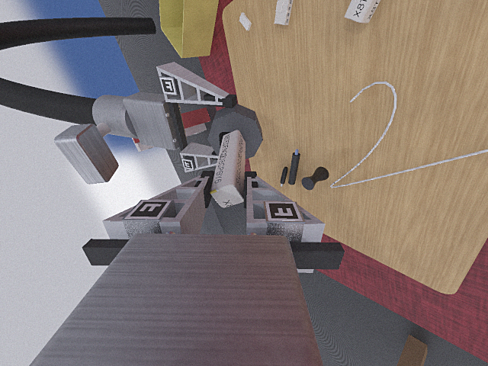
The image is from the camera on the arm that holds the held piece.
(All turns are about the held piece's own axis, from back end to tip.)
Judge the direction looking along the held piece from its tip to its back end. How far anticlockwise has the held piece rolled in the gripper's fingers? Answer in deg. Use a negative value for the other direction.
-25
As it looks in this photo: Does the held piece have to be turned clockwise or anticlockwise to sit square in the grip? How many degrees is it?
clockwise, 25°
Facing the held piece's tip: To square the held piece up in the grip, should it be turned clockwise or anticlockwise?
anticlockwise
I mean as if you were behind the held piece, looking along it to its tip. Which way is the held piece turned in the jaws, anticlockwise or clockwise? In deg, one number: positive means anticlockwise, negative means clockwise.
25
